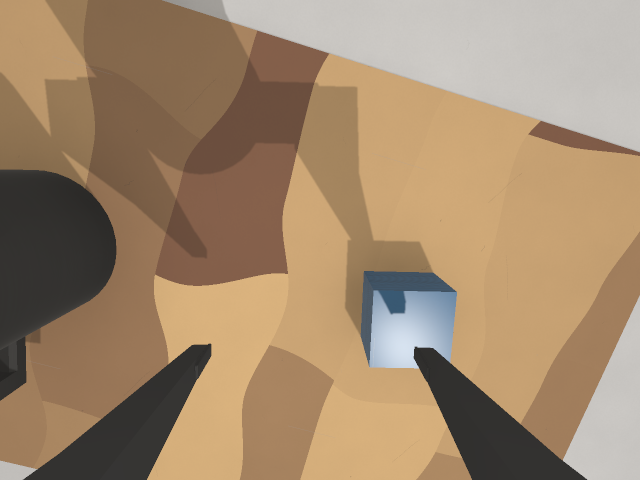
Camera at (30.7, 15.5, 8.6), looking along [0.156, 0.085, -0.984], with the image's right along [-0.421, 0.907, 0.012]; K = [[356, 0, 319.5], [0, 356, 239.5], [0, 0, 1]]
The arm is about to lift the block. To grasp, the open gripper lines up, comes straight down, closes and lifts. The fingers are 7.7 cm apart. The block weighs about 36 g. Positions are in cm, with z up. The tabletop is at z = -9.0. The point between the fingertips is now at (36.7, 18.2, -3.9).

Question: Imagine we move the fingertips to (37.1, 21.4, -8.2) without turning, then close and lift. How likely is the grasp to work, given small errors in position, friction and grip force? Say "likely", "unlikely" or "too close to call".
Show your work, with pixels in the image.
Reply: Open fingertips: (292, 339) and (443, 341)
Their height above the table: 0.8 cm
Way in: clear.
The fingers overlap it by 2.4 cm from their tips.
They meet a corner or a slope.
That's too steep for friction to hold.
Answer: unlikely

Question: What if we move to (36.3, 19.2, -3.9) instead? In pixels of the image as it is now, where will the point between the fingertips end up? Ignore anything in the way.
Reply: (343, 353)

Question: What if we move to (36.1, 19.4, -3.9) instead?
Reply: (348, 349)
